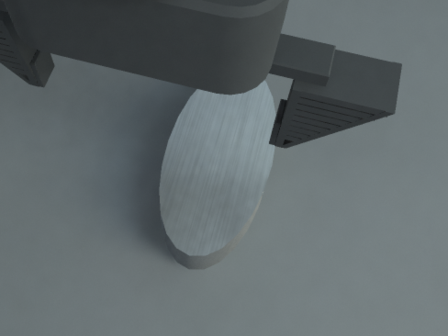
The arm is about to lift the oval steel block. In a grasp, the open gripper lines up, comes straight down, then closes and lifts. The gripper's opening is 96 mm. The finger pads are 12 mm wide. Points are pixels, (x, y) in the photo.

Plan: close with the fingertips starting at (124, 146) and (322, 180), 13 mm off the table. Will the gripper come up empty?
No.
